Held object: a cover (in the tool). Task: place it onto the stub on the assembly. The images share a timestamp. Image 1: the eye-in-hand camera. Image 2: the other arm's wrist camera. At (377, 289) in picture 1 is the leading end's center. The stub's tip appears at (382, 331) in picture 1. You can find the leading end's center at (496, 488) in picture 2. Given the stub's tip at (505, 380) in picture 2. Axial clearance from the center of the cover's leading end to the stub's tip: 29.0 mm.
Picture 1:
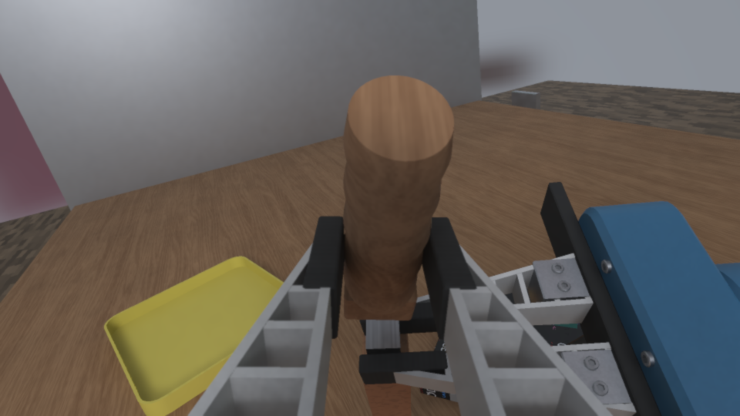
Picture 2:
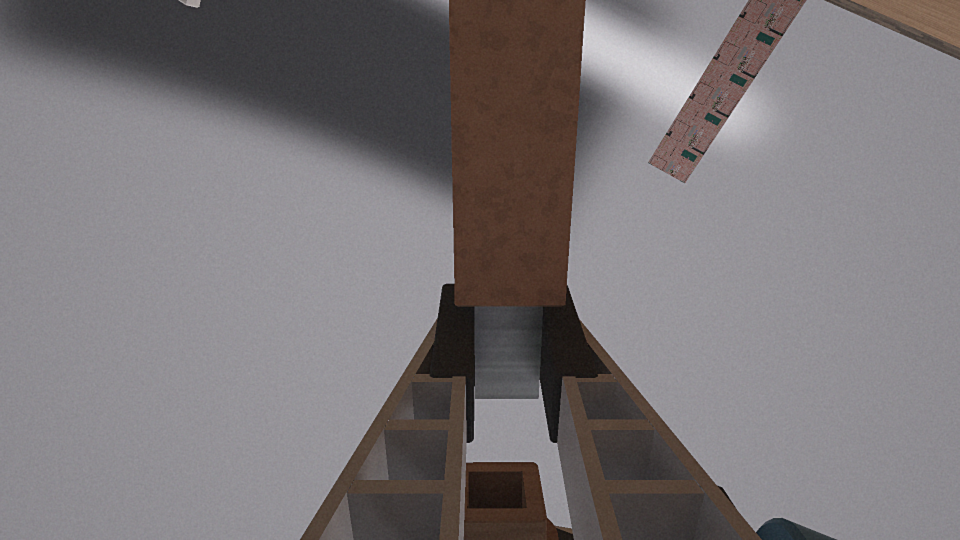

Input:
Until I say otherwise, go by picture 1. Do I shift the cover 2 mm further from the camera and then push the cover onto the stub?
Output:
No. That move goes the wrong way. Swing the cover's rear end 7° to the left, pivoting on its leading end. Shift the cover 2 mm nearer to the camera. Then push it straight on.
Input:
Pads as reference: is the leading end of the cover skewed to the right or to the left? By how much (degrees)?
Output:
Left, 2°
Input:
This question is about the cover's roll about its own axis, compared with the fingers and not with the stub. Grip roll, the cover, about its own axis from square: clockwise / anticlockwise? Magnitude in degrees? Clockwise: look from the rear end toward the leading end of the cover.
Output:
0°
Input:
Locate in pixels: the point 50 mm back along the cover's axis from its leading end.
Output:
(391, 182)
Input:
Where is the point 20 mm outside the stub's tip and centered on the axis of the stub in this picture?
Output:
(379, 307)
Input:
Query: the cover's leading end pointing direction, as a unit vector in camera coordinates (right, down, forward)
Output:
[-0.05, 0.64, 0.76]
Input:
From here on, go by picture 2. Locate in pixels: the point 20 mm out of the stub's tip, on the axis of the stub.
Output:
(503, 457)
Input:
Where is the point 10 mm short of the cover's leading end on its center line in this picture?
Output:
(496, 526)
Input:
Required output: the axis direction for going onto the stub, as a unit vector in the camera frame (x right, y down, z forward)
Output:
[0.00, -0.93, -0.37]
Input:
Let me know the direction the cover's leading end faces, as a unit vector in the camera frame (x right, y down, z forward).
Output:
[-0.01, -0.97, -0.25]
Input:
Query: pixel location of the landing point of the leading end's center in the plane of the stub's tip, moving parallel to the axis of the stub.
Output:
(497, 380)
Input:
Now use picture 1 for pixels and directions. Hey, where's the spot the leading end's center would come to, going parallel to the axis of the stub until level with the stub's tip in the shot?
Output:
(382, 327)
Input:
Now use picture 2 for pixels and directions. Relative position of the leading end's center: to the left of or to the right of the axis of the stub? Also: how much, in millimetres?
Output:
Left, 2 mm
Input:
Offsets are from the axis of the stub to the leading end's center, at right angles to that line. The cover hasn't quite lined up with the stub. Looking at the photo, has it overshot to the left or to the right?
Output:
It has overshot to the left.
